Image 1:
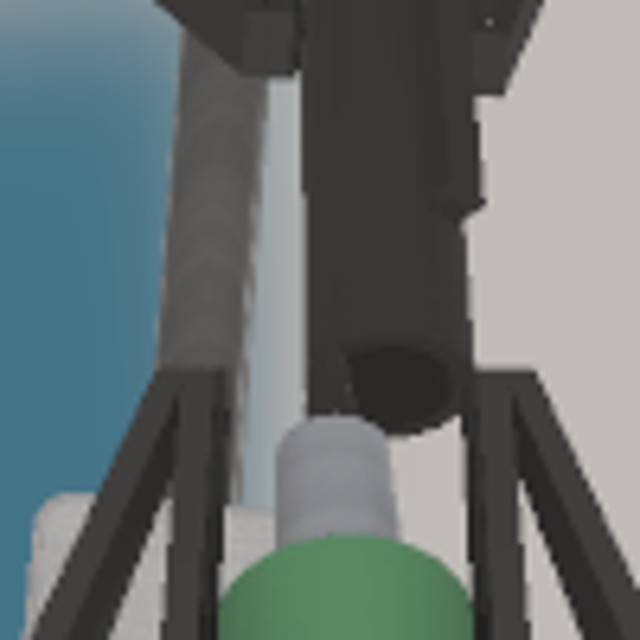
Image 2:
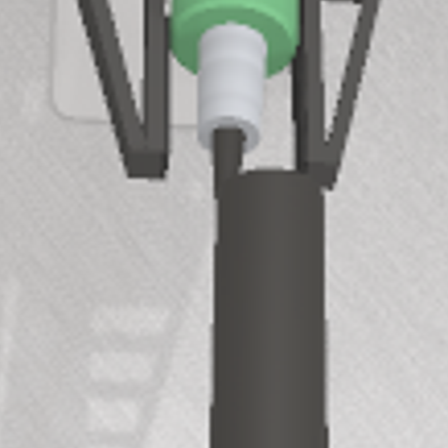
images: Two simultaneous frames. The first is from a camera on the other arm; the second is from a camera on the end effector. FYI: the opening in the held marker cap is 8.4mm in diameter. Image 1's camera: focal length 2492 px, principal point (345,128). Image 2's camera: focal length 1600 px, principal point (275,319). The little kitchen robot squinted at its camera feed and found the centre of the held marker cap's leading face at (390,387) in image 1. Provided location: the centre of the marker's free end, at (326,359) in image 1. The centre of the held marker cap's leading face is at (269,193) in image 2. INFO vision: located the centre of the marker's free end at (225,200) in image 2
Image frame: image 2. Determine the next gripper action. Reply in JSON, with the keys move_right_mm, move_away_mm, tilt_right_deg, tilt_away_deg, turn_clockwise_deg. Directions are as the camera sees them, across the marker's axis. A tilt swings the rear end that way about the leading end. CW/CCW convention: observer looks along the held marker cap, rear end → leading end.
{"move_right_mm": -4.7, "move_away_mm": 3.7, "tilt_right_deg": -1, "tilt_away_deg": -7, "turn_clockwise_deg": 0}
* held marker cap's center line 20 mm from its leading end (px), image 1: (381,170)
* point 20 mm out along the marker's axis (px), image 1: (313,164)
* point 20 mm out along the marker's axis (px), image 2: (218,364)
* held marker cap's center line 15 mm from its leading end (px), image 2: (268,325)
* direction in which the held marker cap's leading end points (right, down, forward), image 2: [0.01, -0.91, 0.41]
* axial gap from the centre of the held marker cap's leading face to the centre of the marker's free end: 1.5 mm
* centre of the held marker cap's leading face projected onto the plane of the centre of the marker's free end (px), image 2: (270,181)
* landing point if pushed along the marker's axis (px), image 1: (392,404)
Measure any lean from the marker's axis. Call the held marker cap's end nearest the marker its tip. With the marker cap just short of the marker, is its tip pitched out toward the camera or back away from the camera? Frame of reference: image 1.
Back away from the camera
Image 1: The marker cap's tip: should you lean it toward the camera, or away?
toward
